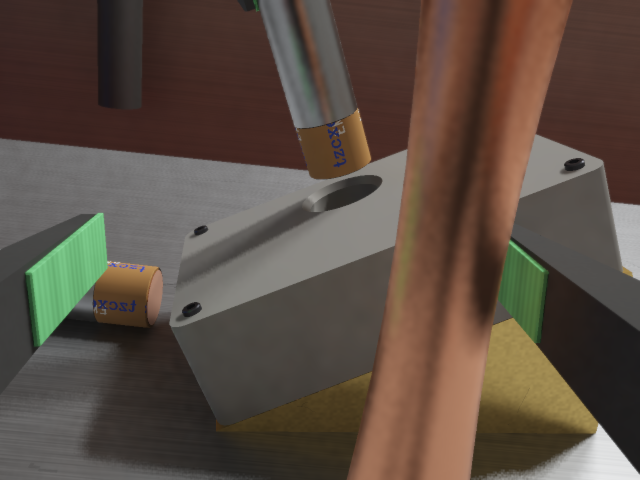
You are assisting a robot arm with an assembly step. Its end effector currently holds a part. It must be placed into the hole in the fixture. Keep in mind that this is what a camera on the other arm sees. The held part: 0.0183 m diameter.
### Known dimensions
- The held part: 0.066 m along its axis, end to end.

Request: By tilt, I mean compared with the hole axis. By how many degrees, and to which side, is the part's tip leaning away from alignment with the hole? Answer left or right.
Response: 3 degrees, left
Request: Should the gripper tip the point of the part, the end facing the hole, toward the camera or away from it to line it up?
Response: Toward the camera
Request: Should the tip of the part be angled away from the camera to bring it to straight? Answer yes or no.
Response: no
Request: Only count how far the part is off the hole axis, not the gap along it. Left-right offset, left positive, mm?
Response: -2.0 mm
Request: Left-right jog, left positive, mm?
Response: 2.0 mm
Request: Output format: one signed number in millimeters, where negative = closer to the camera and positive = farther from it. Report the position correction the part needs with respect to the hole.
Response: -2.2
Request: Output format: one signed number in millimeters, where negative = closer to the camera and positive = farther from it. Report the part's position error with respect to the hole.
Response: 2.2
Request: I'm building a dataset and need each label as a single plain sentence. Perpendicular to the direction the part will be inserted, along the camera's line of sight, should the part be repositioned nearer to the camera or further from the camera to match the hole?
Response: It should be repositioned nearer to the camera.
